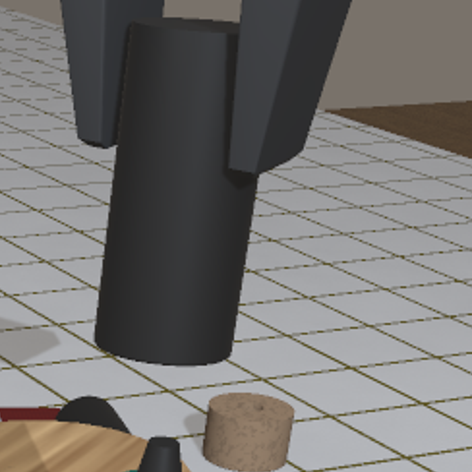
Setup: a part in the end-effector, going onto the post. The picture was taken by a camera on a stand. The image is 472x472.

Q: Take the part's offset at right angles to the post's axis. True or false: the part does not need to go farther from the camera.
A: True
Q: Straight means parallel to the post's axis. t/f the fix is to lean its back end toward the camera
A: true
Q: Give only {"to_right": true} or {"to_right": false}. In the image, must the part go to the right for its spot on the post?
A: {"to_right": true}
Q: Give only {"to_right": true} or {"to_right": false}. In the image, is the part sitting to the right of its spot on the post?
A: {"to_right": false}
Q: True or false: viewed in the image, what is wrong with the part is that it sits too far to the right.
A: False
